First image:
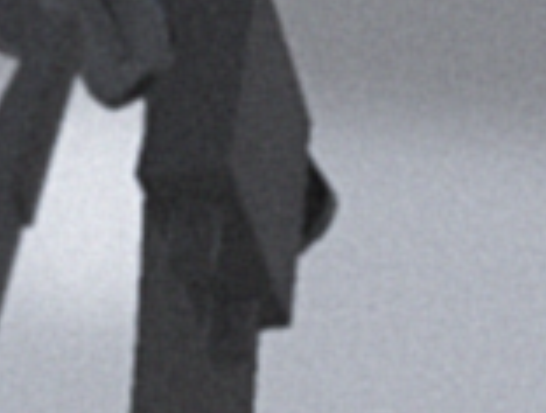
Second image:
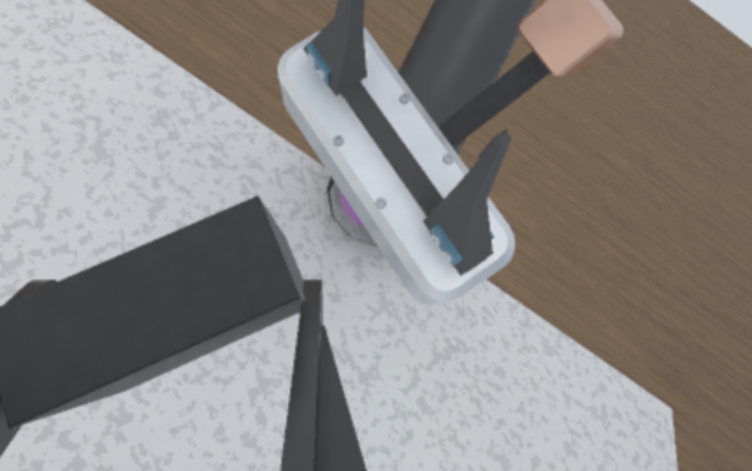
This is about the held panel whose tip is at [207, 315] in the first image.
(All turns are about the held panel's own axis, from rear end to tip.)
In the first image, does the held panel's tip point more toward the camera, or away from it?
Toward
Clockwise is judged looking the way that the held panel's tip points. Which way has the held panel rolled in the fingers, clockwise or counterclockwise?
Counterclockwise
